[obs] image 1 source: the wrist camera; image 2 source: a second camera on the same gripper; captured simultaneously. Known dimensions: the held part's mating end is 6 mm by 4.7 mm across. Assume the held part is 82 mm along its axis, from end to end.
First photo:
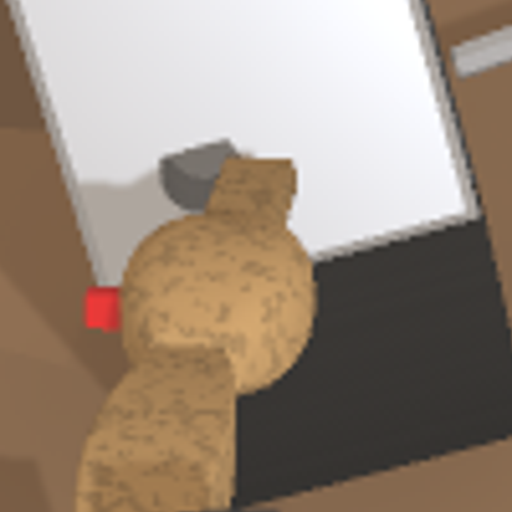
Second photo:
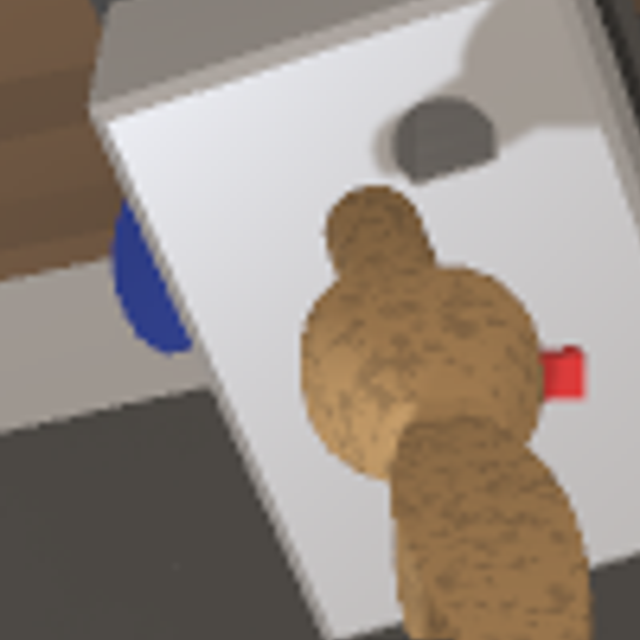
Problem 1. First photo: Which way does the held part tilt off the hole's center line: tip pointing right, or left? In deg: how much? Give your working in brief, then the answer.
Tip at [259, 177]
50 mm back along its center line: [156, 479]
If it were straight, that would be at [262, 358]
The difference has a component of 101.8 px left
At about 17.56 px/mm, that's 101.8 / 17.56 = 5.8 mm
Its back end leans asin(5.8 / 50) = 7° that way, so its tip points right
So: Right, 7°
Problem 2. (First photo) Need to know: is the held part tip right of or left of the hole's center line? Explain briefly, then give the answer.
Tip at [259, 177], hole at [201, 173]
Gap along the axis ≈ 8.4 mm
Pushed straight in, it lands at [259, 156]
Its miss has a component of 57.5 px right
Scale that way ≈ 12.5 px/mm
Offset = 57.5 / 12.5 = 4.6 mm
So: Right
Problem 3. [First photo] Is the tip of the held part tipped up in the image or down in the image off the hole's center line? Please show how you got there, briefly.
Tip at [259, 177]
50 mm back along its center line: [156, 479]
If it were straight, that would be at [262, 358]
The difference has a component of 129.8 px down in the image
At about 16.77 px/mm, that's 129.8 / 16.77 = 7.7 mm
Its back end leans asin(7.7 / 50) = 9° that way, so its tip points up in the image
So: Up
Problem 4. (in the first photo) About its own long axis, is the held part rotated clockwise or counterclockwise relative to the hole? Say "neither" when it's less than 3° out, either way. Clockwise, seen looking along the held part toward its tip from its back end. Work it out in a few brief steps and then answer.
Across its tip, its midline runs from [220, 175] to [298, 180]
Matched to the hole, that would run from [222, 186] to [296, 169]
So it's rolled about 17° clockwise
So: Clockwise
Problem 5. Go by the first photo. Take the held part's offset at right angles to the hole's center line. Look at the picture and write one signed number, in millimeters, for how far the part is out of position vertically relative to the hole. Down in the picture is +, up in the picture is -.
-1.6 mm
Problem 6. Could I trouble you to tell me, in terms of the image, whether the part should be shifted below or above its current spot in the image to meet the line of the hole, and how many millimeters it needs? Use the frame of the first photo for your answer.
Below, 1.6 mm
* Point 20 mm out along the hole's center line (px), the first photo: [195, 229]
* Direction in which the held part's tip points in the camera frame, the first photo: [0.24, -0.47, 0.85]
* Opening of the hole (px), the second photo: [444, 146]
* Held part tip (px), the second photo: [372, 230]
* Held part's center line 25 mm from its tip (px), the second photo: [423, 376]
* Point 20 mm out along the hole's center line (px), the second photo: [450, 297]
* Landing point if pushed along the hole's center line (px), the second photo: [373, 169]
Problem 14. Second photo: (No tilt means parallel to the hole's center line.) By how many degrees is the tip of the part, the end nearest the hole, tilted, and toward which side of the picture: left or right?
7° to the left
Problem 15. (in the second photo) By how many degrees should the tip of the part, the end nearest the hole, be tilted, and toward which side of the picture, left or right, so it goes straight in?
7° to the right
